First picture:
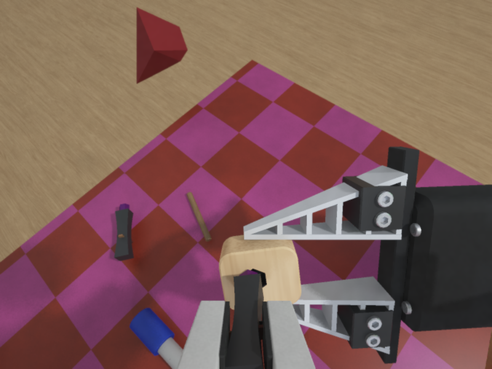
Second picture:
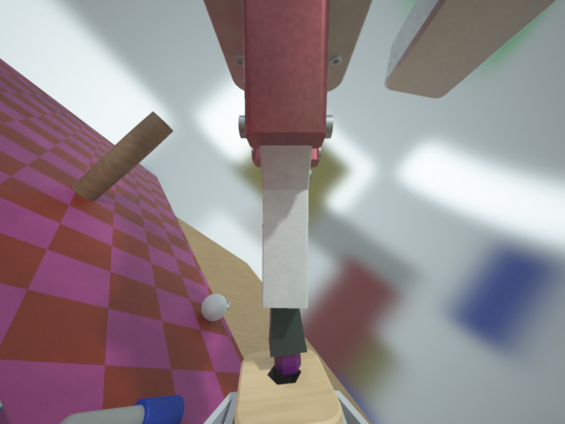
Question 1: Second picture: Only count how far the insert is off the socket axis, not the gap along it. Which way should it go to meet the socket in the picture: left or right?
Left
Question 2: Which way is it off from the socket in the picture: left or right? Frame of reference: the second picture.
Right
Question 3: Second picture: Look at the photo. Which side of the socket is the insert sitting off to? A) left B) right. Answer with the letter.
B
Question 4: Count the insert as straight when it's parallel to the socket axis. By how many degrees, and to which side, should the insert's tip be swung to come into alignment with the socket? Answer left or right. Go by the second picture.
3 degrees, left
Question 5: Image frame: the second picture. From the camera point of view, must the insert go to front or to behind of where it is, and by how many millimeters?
To front, 2 mm
